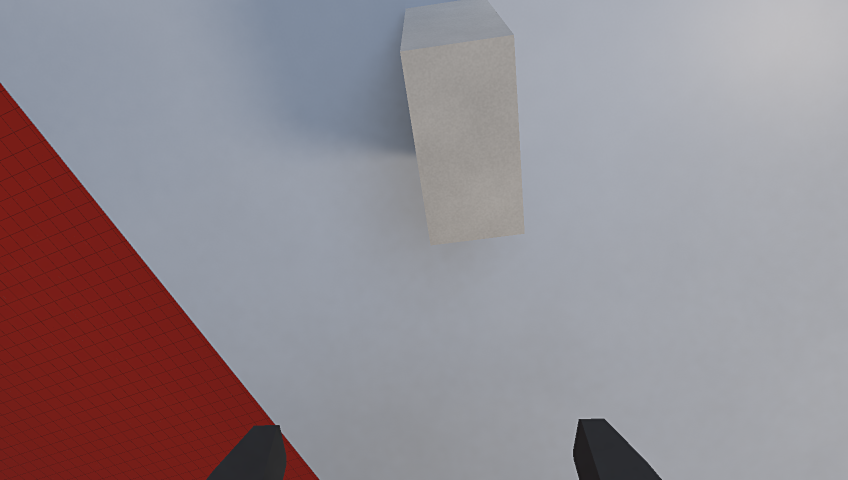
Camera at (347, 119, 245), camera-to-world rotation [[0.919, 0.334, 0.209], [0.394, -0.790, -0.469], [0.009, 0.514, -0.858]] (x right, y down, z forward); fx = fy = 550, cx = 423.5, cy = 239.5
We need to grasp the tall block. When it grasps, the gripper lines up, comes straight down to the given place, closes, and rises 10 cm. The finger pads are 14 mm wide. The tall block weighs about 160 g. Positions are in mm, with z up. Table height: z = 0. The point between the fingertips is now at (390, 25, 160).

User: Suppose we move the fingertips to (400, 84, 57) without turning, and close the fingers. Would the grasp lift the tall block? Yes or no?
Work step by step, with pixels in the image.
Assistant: Open fingertips: (421, 92) and (616, 88)
Their height above the table: 57 mm
Way in: a finger hits the tall block at (412, 131).
Answer: No

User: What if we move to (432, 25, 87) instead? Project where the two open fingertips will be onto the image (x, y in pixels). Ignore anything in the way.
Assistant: (438, 301) and (625, 297)

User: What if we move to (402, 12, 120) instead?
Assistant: (337, 370) and (555, 366)

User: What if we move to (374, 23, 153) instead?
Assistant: (221, 404) and (506, 398)

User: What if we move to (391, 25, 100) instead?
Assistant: (324, 288) and (532, 284)

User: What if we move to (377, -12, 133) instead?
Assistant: (224, 429) and (448, 425)
